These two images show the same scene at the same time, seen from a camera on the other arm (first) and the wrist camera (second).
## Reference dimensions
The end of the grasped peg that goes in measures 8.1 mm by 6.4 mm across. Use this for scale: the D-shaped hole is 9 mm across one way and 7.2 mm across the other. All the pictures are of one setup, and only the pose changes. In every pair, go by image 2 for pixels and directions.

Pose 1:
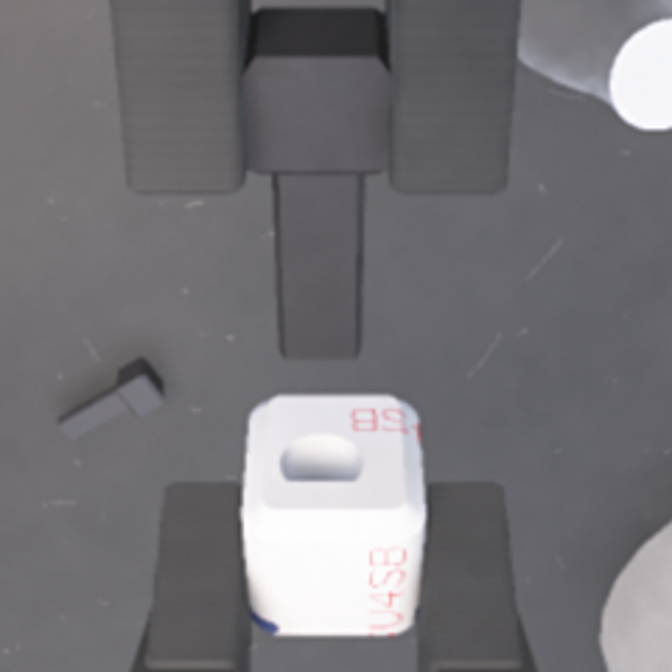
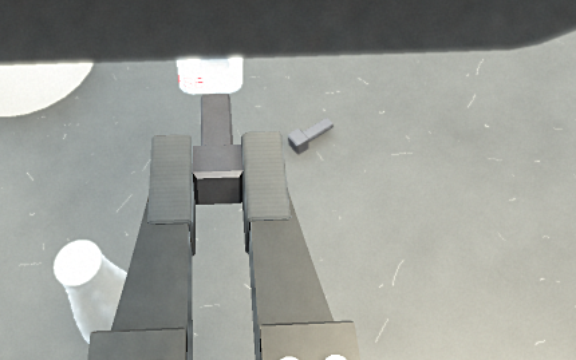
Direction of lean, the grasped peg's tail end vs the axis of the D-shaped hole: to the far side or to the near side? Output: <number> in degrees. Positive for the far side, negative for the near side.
0
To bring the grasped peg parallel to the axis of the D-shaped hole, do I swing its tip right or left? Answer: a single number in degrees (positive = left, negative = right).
0

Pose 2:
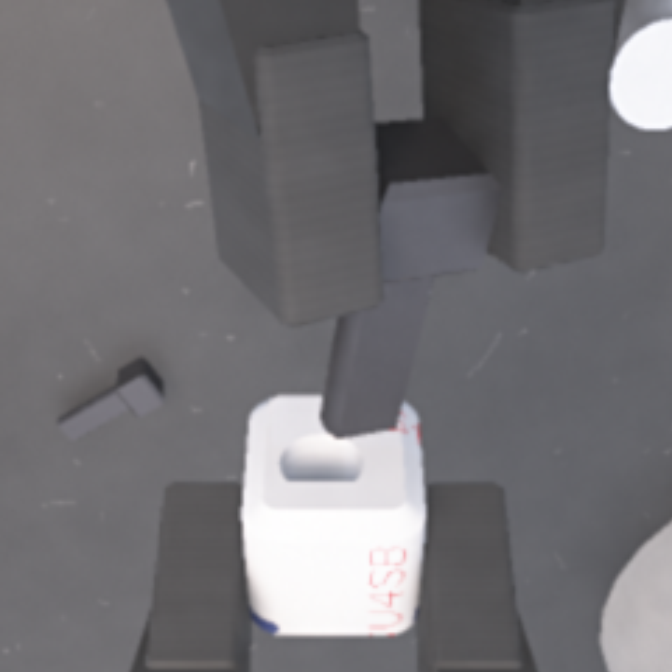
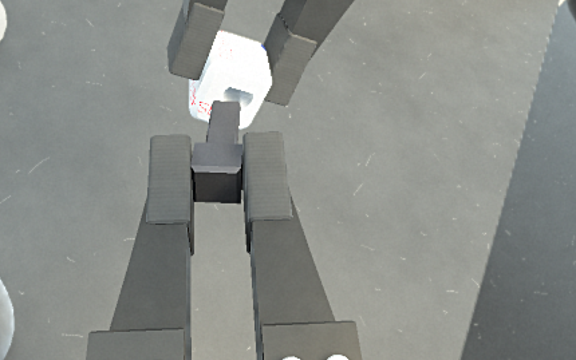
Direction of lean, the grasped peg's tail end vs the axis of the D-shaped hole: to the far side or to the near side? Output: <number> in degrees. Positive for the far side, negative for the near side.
-5
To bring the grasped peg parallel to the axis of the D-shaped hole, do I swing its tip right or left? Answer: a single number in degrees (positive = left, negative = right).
7

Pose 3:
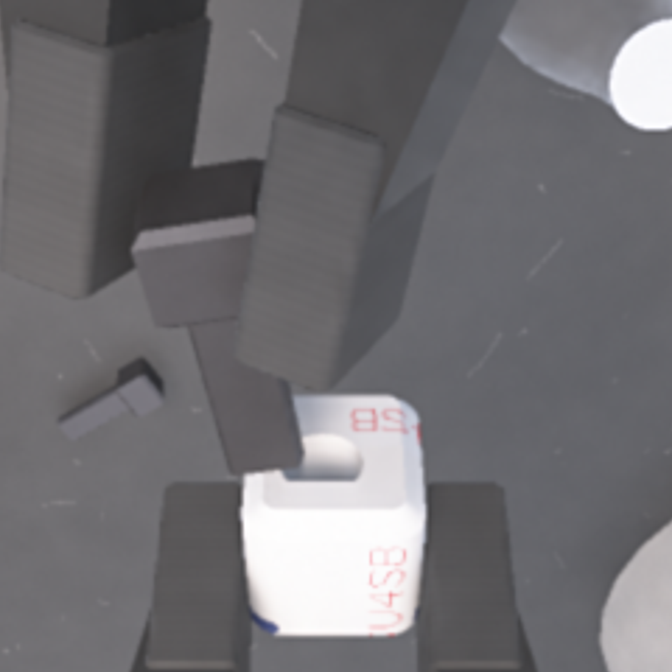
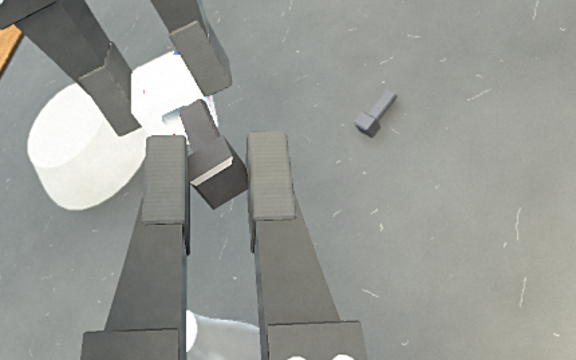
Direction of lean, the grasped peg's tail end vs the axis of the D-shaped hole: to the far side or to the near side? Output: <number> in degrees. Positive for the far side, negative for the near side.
-3
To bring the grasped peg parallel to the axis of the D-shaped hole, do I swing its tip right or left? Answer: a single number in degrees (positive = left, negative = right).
-8
